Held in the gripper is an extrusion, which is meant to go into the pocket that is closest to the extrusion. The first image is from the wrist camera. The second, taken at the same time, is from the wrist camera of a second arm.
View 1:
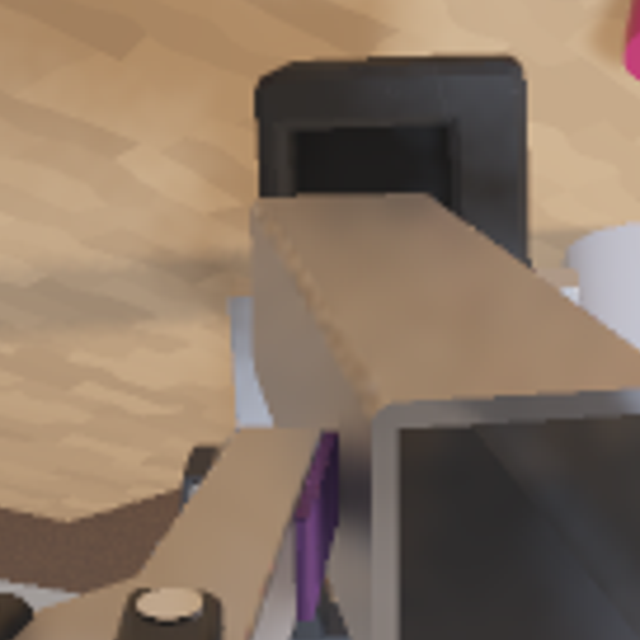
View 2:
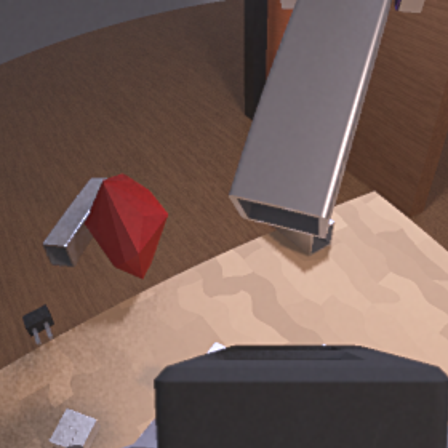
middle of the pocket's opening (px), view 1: (370, 209)
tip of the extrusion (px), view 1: (343, 286)
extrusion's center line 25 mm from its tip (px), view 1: (370, 324)
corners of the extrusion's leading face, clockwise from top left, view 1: (250, 197), (434, 193), (431, 370), (253, 379)
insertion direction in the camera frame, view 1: [0.00, -0.31, 0.95]
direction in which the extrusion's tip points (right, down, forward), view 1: [-0.27, -0.29, 0.92]
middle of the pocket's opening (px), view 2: (283, 347)
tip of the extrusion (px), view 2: (280, 217)
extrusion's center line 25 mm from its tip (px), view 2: (301, 148)
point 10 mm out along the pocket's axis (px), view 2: (283, 316)
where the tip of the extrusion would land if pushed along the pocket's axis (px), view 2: (280, 348)
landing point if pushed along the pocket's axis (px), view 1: (367, 235)

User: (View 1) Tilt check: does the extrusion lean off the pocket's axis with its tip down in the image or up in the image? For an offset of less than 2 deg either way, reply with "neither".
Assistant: neither

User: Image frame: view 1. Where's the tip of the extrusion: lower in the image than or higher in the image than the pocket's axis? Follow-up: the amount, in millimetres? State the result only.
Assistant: 5 mm lower

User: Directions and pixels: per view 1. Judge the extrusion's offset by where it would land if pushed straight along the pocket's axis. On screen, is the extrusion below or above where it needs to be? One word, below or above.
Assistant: below

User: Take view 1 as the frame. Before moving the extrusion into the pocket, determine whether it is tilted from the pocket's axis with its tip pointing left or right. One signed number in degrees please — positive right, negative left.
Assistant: -15

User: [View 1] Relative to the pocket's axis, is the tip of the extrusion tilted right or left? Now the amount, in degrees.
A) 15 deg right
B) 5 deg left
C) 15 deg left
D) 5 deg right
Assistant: C

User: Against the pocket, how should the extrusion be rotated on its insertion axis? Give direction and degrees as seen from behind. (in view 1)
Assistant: Anticlockwise 3°

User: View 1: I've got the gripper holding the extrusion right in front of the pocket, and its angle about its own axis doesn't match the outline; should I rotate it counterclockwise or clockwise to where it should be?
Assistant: Rotate it 3° counterclockwise.

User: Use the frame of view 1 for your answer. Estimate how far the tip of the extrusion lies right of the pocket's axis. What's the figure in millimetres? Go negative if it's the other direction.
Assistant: -1

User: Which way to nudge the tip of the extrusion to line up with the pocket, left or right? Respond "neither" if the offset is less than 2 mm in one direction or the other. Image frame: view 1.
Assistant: neither
